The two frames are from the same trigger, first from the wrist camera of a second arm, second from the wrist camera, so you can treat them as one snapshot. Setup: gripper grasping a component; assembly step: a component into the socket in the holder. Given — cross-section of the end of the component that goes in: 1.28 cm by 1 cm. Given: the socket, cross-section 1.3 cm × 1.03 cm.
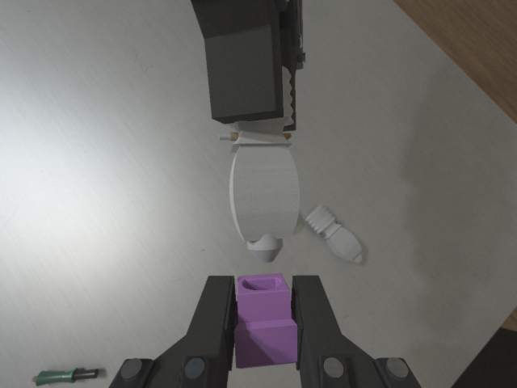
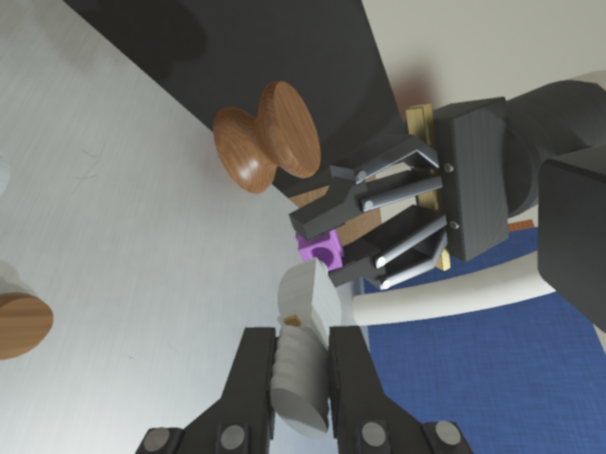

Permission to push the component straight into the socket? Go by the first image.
Not yet. Tilt the component's tail end 3° toward the camera, pivoting on its leading end. Roll it 7° clockwise, as seen from its tail end. Move the component 2.0 mm left and 2.5 mm toward the camera. Then push it straight in.
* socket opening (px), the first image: (261,282)
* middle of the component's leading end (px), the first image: (266,260)
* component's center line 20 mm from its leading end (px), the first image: (263,205)
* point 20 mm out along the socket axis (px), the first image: (258,225)
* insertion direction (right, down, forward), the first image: [0.05, 1.00, 0.04]
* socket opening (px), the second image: (320,258)
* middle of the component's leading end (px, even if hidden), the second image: (314,264)
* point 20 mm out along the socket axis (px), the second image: (320,283)
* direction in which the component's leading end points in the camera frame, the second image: [0.08, -0.48, 0.87]
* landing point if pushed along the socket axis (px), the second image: (314,256)
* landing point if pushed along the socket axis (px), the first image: (267,279)
